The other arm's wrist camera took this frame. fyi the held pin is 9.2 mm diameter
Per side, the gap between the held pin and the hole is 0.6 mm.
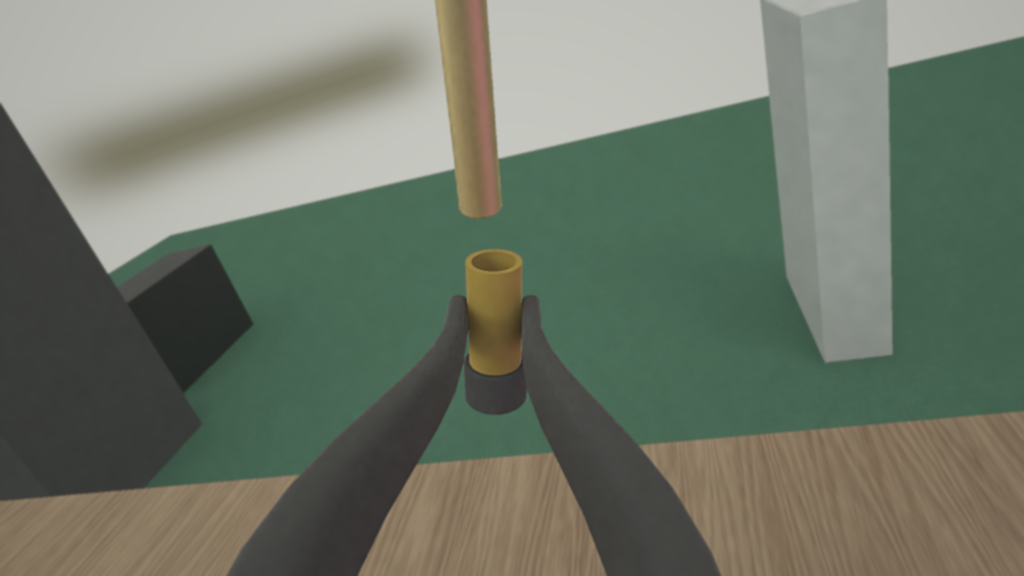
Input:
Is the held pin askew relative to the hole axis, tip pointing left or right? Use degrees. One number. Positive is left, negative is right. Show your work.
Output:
Tip at (481, 209)
30 mm back along its center line: (467, 70)
If it were straight, that would be at (477, 64)
The difference has a component of 9.4 px left
At about 5.25 px/mm, that's 9.4 / 5.25 = 1.8 mm
Its back end leans asin(1.8 / 30) = 3° that way, so its tip points right
=> -3
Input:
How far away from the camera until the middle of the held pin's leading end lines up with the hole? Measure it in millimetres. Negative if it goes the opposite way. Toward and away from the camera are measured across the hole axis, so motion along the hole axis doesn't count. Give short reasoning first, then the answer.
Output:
Tip at (481, 209), hole at (493, 261)
Gap along the axis ≈ 13.5 mm
Pushed straight in, it lands at (482, 265)
Its miss has a component of 4.2 px closer to the camera
Scale that way ≈ 1.93 px/mm
Offset = 4.2 / 1.93 = 2.2 mm
=> 2.2
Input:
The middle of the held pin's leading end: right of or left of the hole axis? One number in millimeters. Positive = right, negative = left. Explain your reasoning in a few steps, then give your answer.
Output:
Tip at (481, 209), hole at (493, 261)
Gap along the axis ≈ 13.5 mm
Pushed straight in, it lands at (482, 265)
Its miss has a component of 11.5 px left
Scale that way ≈ 4.37 px/mm
Offset = 11.5 / 4.37 = 2.6 mm
=> -2.6
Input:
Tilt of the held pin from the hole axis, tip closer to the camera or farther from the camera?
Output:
Farther
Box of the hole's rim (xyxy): [471, 251, 516, 271]
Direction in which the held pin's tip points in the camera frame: [0.05, 0.79, 0.61]
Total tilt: 9°
